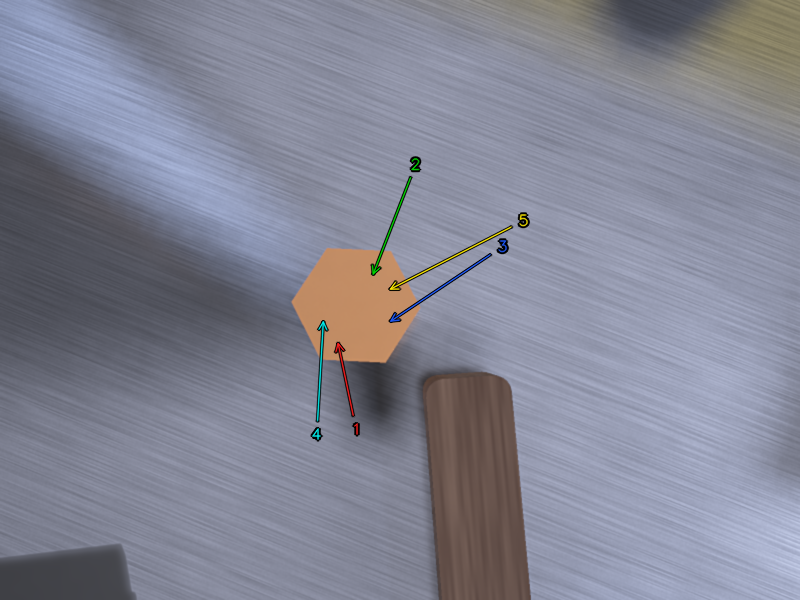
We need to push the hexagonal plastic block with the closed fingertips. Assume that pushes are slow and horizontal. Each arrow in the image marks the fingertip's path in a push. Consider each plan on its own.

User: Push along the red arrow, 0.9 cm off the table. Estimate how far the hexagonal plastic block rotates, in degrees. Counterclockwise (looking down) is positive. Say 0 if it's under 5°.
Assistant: -17

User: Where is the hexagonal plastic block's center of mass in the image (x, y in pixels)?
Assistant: (358, 307)

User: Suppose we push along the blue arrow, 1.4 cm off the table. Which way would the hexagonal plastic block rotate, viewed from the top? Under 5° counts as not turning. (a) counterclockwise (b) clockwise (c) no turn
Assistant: b
